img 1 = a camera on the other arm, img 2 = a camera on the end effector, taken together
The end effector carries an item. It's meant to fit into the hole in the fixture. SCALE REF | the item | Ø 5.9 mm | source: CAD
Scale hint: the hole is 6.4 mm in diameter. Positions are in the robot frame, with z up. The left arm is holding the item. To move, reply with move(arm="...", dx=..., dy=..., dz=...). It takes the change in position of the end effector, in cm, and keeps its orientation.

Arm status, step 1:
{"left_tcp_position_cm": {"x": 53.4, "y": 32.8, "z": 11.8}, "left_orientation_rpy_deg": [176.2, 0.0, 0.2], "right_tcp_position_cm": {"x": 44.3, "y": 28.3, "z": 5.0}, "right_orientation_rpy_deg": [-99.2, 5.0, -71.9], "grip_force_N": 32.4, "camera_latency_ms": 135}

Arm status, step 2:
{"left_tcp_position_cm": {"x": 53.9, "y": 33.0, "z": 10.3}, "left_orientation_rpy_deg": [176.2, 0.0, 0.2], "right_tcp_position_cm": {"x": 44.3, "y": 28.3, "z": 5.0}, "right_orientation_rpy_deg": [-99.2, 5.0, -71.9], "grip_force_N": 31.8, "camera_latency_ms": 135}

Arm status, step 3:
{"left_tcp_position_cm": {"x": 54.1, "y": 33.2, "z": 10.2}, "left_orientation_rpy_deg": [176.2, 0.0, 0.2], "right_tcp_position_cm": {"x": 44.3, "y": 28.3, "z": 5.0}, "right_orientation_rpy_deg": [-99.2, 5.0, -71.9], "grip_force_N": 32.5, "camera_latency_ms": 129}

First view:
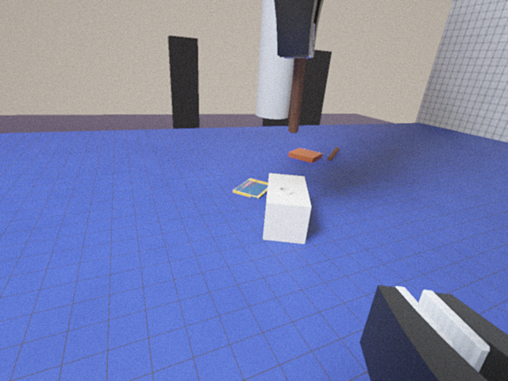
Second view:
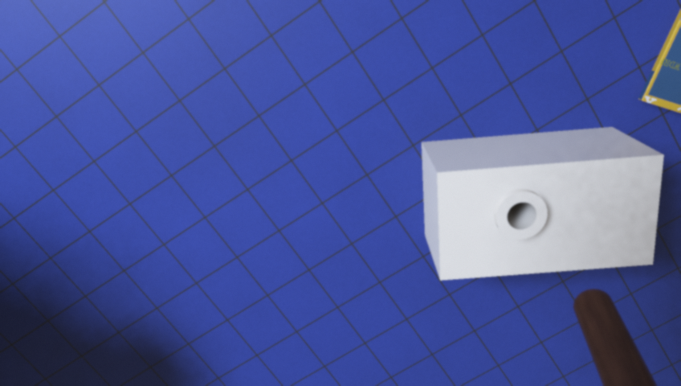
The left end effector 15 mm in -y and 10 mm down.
move(arm="left", dx=0.0, dy=-1.5, dz=-1.0)
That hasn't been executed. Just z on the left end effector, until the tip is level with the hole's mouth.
move(arm="left", dx=0.0, dy=0.0, dz=-3.7)
